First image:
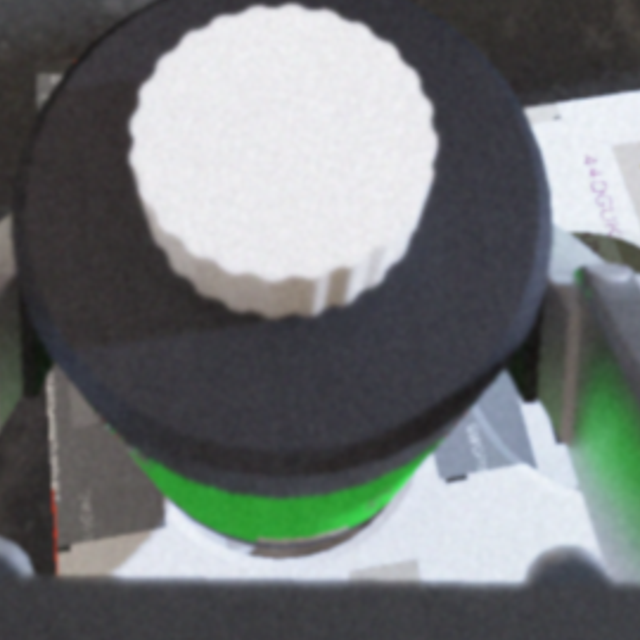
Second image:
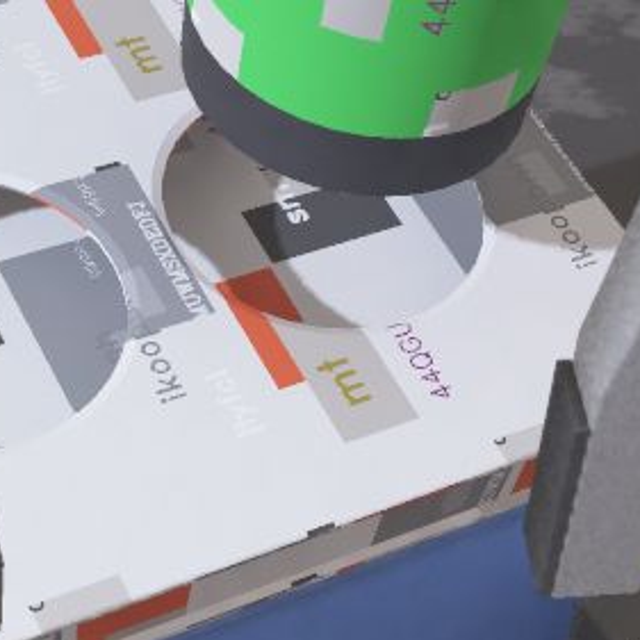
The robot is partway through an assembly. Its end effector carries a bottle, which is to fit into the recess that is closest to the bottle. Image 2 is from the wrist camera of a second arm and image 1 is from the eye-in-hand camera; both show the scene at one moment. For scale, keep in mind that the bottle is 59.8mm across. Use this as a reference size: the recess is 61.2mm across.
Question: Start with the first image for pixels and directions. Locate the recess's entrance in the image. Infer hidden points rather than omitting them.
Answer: (280, 408)

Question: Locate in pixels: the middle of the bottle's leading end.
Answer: (280, 382)

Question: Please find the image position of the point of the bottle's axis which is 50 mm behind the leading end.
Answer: (281, 307)

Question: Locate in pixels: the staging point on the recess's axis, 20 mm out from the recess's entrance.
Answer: (280, 388)

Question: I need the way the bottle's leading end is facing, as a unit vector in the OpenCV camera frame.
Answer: [0.00, 0.48, 0.88]

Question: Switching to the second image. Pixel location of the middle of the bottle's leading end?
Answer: (353, 75)

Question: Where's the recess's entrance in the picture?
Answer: (325, 197)

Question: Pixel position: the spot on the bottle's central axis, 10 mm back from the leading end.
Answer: (364, 27)

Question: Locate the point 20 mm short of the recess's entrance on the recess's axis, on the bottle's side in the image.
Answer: (345, 114)

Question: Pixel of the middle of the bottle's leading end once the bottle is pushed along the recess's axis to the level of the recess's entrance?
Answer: (324, 195)

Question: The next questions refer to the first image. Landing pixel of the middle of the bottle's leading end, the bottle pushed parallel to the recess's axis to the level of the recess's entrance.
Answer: (279, 411)

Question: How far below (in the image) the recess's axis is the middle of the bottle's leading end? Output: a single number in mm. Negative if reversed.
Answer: 0.7

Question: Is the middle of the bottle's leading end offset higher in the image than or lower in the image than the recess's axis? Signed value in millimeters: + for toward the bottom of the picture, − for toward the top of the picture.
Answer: 0.7

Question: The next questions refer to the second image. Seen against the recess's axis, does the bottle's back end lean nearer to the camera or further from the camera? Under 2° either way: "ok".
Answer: ok
